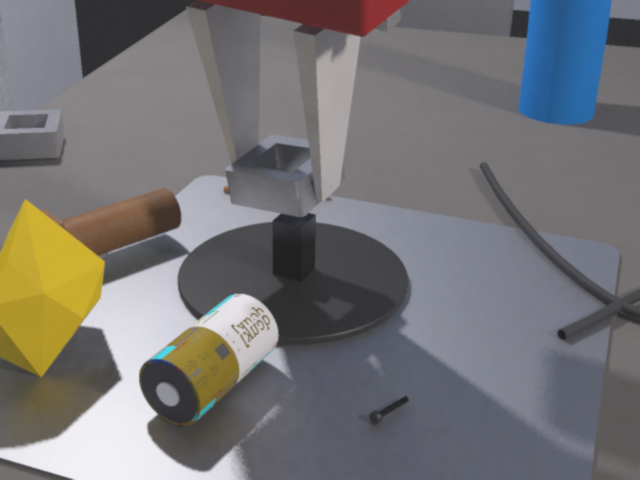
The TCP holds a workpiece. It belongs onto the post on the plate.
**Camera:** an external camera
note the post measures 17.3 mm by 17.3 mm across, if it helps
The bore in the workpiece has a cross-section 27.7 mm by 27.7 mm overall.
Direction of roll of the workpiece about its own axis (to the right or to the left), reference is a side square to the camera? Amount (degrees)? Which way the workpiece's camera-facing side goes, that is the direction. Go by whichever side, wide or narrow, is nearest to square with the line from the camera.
36° left
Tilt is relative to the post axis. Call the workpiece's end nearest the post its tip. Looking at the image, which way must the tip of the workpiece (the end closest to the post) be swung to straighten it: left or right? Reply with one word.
left
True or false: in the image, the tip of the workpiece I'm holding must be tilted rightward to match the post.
False
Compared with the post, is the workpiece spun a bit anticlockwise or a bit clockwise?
clockwise
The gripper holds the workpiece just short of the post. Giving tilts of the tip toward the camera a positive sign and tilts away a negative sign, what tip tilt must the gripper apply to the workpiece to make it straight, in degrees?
+2°
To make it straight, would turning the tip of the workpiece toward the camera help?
Yes
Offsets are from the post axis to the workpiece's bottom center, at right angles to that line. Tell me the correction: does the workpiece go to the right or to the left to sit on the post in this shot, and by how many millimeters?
To the right, 3.1 millimeters
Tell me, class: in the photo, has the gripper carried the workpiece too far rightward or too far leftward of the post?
It has carried it too far leftward.
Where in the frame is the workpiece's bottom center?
(288, 191)
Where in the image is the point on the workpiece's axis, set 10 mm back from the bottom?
(286, 174)
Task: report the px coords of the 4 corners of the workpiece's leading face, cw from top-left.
(229, 203), (276, 166), (347, 178), (303, 218)
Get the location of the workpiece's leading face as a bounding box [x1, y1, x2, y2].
[229, 166, 347, 218]
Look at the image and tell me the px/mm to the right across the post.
1.9
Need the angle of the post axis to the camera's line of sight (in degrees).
63
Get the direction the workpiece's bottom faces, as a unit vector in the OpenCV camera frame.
[0.11, 0.86, 0.50]
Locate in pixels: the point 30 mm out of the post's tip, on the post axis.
(295, 165)
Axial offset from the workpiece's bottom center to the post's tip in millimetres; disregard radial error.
15.0 mm
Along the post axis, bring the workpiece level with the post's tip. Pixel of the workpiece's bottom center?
(288, 216)
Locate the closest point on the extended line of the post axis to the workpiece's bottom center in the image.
(294, 191)
